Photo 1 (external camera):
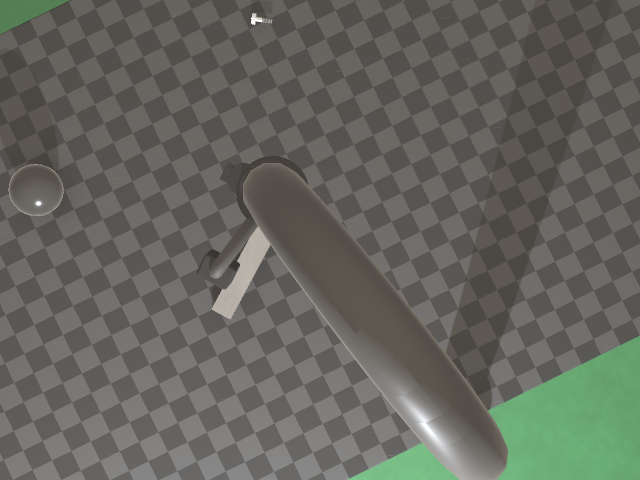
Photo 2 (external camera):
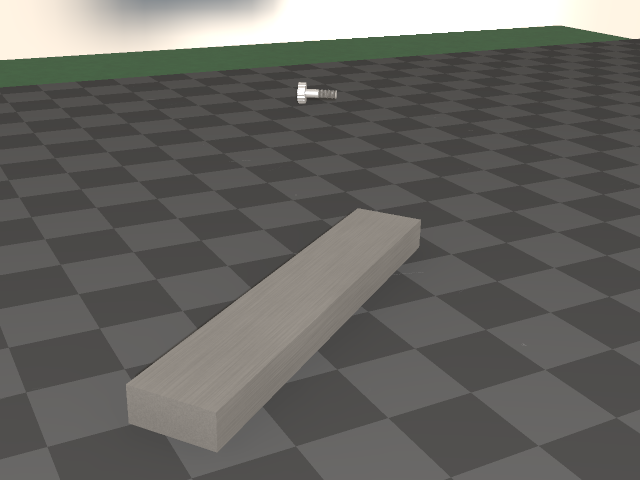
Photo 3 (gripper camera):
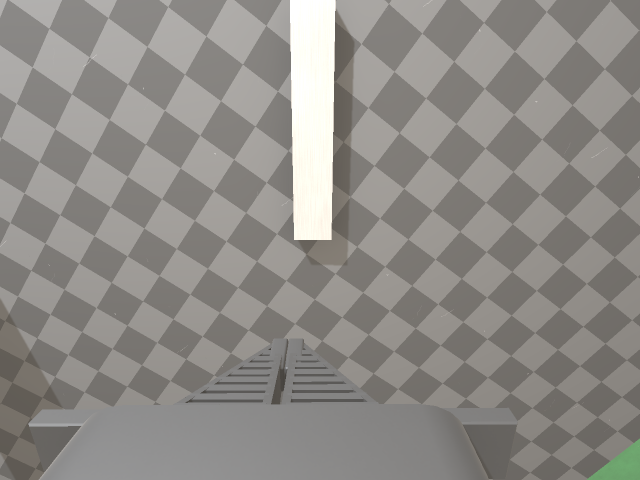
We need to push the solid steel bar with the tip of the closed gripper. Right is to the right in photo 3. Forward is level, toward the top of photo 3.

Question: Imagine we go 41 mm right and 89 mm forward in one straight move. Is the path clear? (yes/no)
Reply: yes
